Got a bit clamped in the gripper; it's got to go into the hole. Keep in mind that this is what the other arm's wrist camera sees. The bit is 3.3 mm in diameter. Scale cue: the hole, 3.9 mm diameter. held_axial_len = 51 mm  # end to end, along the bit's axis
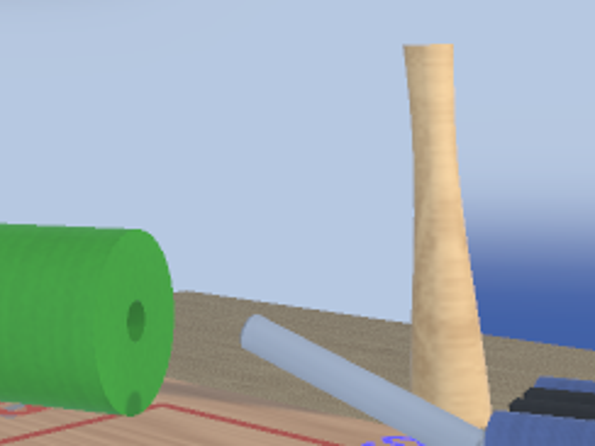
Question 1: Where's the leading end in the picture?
[247, 329]

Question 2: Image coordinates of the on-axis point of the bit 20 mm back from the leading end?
[450, 435]

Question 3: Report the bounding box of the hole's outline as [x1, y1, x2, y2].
[127, 300, 145, 342]

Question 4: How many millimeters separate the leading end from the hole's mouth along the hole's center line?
12 mm

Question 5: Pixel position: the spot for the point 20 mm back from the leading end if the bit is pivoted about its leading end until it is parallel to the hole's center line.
[463, 346]

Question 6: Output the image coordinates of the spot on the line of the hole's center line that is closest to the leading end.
[247, 329]

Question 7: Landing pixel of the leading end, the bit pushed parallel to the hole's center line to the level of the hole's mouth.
[136, 320]

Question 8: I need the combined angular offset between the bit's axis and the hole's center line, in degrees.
21.8°
